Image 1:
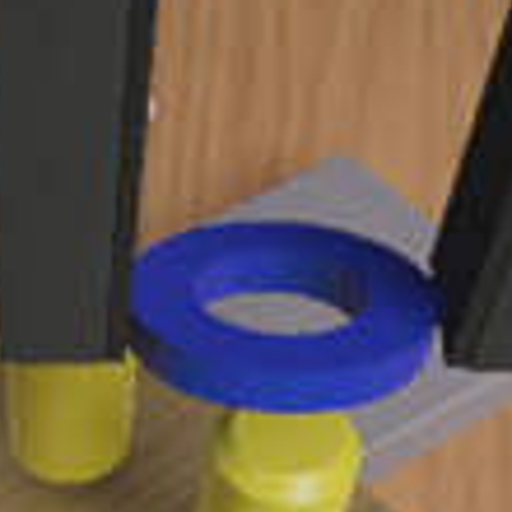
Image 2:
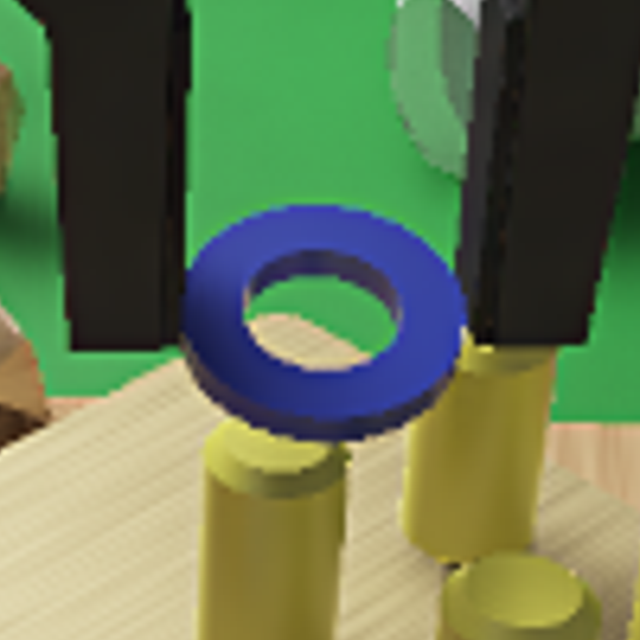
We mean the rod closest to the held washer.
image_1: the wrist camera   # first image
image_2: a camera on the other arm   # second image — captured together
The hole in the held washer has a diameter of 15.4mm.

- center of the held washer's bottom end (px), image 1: (274, 333)
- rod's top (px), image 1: (288, 431)
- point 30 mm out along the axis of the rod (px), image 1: (352, 171)
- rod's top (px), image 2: (277, 438)
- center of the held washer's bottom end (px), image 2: (318, 335)
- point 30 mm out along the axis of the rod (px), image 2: (292, 184)
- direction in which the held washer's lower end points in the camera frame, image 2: [0.06, 0.61, 0.79]
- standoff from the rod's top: 0.0126 m
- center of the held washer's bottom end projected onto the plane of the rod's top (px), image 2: (311, 438)
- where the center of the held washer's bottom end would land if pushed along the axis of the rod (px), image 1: (253, 430)
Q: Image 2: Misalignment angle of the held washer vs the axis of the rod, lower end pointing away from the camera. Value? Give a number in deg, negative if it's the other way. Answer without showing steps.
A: 15
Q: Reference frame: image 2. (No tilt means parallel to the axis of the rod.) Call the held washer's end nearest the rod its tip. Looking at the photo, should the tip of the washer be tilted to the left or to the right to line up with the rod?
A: To the right.
